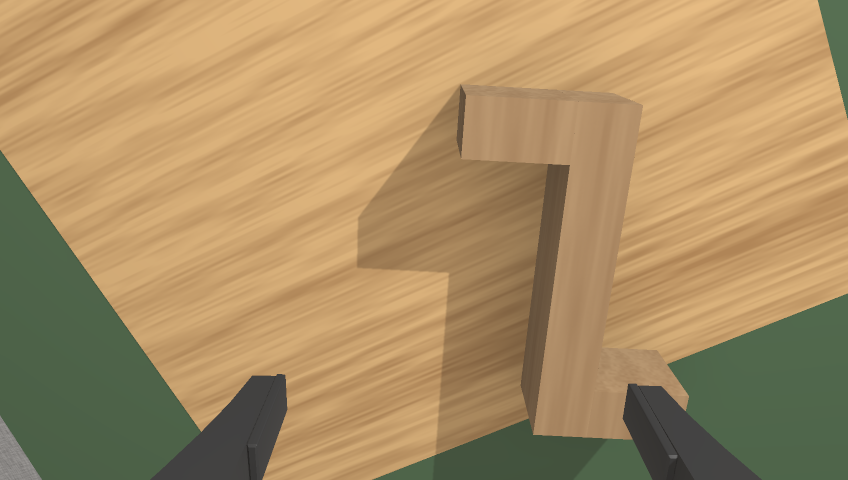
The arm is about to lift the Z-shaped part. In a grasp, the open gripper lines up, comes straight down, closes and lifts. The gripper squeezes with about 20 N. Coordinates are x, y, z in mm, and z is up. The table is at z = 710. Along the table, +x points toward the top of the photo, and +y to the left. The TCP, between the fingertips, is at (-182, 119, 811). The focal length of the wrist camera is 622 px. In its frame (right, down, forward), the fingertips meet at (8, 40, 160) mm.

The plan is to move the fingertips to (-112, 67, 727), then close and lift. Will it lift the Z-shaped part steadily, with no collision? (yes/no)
no

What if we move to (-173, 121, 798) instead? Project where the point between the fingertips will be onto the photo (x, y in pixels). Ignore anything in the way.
(447, 342)

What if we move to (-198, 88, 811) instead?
(572, 447)
